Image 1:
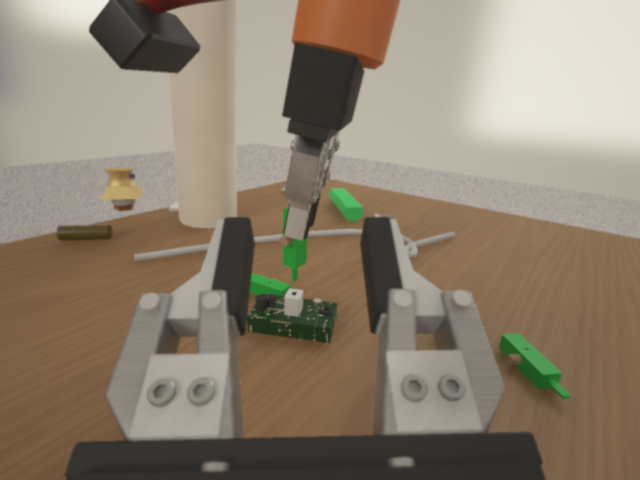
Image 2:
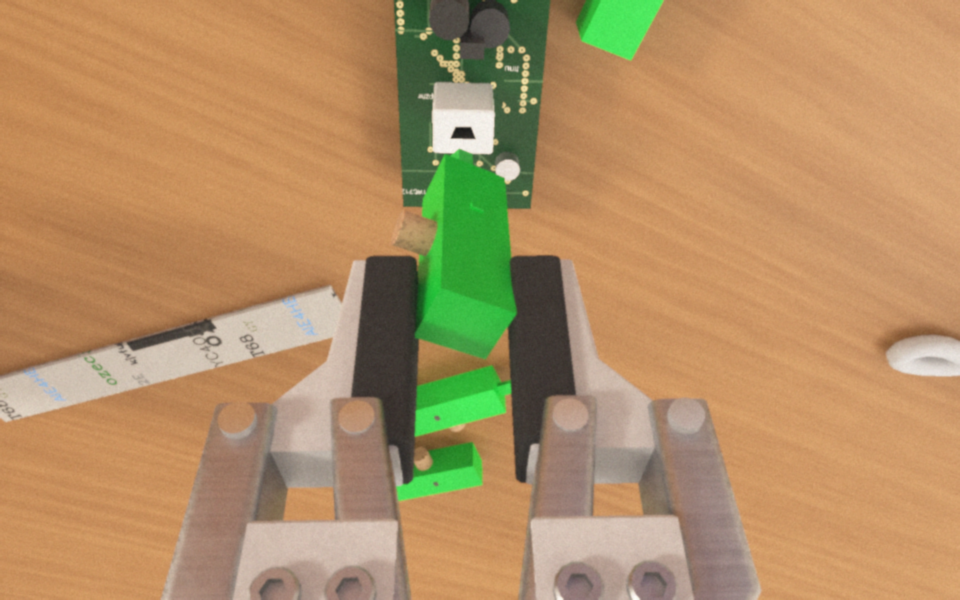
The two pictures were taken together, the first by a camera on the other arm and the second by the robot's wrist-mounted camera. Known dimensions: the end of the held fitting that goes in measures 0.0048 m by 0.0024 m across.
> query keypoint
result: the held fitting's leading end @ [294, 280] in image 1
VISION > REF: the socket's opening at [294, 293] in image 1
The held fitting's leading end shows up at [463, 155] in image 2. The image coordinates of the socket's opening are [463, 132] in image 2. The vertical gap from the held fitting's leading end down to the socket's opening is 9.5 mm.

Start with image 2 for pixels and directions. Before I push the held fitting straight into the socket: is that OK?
No. Twist the held fitting 23.1 deg anticlockwise, as seen from its tail end. Then slide it straight in.
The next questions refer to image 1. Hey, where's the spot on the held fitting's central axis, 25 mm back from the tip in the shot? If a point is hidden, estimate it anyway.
[295, 245]
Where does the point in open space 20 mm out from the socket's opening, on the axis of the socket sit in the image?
[294, 266]
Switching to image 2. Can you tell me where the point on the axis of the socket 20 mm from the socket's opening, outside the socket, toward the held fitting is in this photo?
[463, 184]
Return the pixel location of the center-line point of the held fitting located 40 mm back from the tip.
[464, 285]
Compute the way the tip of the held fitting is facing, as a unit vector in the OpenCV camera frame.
[-0.03, -0.66, 0.75]
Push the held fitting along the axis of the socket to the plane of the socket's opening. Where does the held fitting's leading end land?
[463, 132]
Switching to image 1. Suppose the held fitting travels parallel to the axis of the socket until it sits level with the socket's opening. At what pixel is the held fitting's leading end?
[293, 293]
